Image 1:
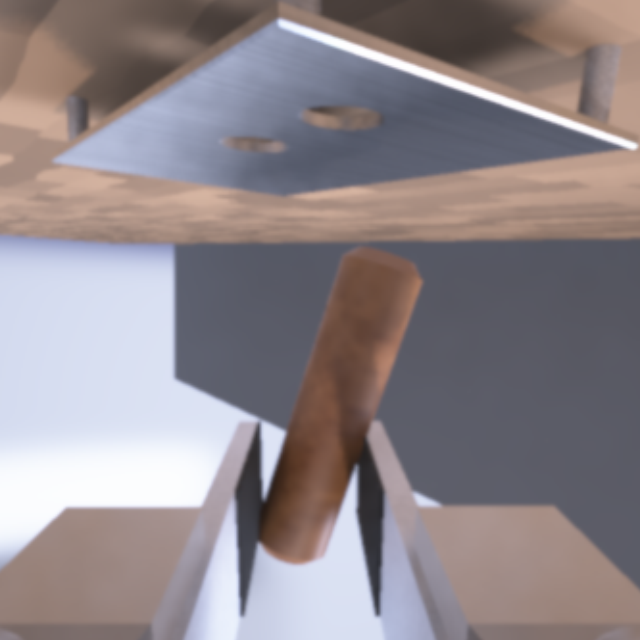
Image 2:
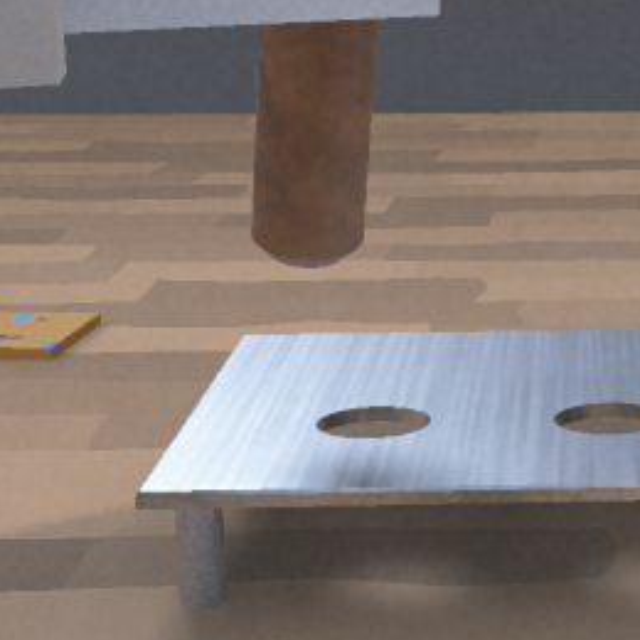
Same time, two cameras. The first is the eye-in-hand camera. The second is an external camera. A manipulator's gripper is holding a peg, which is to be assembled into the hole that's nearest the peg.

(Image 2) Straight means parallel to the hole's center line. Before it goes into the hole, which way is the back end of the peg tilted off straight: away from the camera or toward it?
The back end is tilted 14° toward the camera.
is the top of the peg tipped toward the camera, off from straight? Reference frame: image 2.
yes
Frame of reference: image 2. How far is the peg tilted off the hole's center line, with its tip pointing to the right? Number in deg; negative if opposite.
-4
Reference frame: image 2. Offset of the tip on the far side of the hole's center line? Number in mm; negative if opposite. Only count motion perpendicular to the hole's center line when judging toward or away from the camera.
6
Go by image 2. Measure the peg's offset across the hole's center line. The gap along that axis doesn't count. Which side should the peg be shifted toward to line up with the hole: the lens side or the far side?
the lens side
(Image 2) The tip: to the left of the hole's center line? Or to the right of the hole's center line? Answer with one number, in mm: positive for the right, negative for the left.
-7
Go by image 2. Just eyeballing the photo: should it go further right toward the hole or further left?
It should go further right.
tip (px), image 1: (386, 256)
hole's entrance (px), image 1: (342, 118)
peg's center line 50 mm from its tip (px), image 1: (289, 542)
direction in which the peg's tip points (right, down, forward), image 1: [0.31, -0.93, -0.21]
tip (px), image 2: (307, 251)
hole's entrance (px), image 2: (373, 422)
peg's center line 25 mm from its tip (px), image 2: (317, 52)
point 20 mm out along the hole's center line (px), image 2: (369, 255)
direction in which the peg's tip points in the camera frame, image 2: [-0.12, 0.92, 0.38]
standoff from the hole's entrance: 20 mm
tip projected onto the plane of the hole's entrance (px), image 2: (312, 412)
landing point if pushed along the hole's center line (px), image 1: (399, 115)
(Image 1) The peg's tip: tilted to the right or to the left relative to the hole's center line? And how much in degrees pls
right, 14°
